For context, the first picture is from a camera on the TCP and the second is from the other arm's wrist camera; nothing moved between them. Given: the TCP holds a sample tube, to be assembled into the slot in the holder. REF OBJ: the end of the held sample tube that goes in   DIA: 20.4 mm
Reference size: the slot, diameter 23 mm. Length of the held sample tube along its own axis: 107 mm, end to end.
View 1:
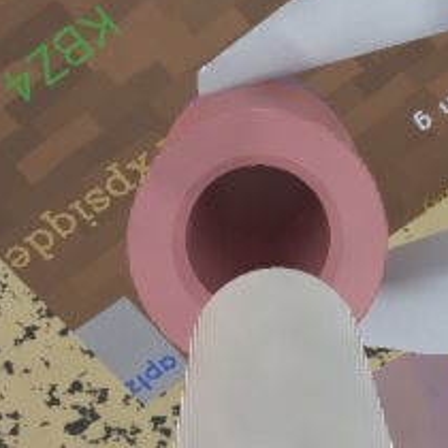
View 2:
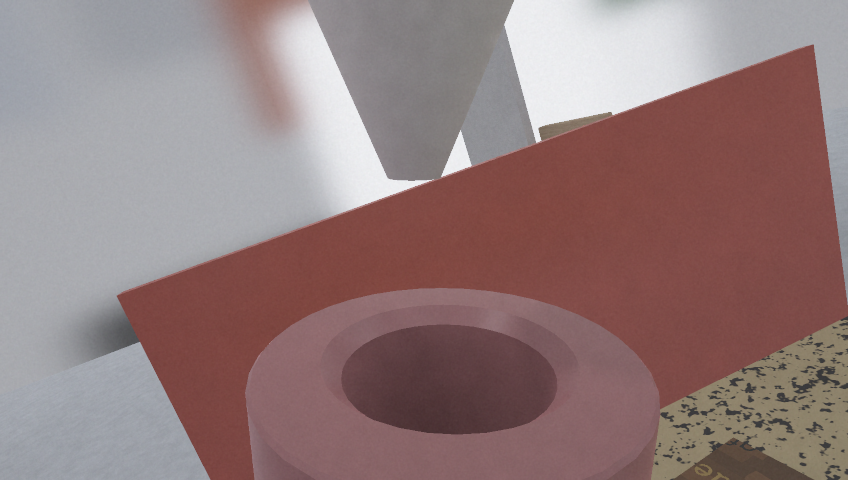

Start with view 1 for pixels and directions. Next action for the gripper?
Move the sample tube 1.9 mm left and 3.2 mm closer to the camera. Then slide it straight in.
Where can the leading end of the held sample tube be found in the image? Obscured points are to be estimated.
(272, 301)
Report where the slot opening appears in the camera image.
(258, 241)
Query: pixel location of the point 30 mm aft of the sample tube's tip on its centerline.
(278, 399)
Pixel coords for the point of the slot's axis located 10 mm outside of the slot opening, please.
(258, 259)
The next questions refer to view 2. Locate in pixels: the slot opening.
(448, 352)
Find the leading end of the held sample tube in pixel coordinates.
(414, 177)
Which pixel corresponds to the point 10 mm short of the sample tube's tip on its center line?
(412, 66)
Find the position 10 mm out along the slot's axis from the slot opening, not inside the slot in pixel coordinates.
(449, 263)
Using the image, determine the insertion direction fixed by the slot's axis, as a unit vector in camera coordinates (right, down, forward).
[0.00, 0.97, 0.24]
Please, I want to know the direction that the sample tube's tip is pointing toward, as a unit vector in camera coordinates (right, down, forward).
[0.01, 0.97, 0.25]
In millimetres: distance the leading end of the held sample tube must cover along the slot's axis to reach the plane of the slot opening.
18.9 mm
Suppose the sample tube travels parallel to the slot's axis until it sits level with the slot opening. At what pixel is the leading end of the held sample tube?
(415, 357)
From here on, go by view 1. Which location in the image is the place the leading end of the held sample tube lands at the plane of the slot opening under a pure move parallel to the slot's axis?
(270, 261)
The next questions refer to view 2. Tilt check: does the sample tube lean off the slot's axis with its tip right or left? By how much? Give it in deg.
0°
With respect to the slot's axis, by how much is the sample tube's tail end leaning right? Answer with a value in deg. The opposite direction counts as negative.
0
